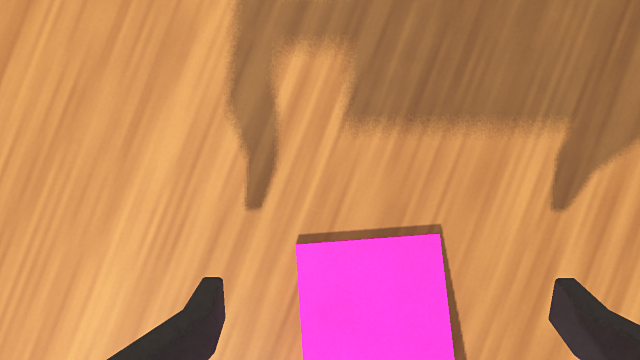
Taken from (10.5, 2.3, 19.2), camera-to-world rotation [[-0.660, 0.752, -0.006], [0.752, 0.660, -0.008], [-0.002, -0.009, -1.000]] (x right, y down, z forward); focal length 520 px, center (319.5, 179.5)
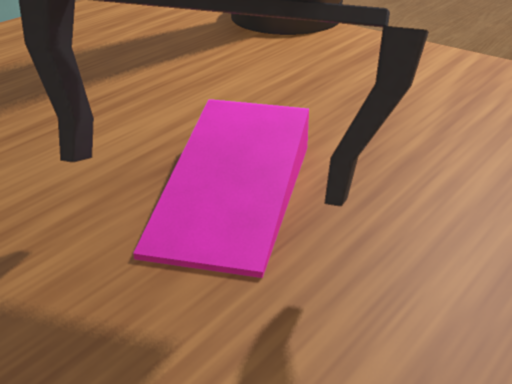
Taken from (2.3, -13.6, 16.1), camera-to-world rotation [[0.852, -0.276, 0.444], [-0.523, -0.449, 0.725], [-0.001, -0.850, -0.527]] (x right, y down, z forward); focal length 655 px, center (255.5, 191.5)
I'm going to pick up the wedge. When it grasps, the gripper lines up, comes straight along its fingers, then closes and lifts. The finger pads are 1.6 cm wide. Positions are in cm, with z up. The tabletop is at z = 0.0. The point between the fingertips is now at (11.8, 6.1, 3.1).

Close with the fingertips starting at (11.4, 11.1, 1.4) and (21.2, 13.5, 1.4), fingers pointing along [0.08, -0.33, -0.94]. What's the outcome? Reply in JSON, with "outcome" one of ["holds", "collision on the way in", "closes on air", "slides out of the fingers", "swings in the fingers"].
{"outcome": "slides out of the fingers"}
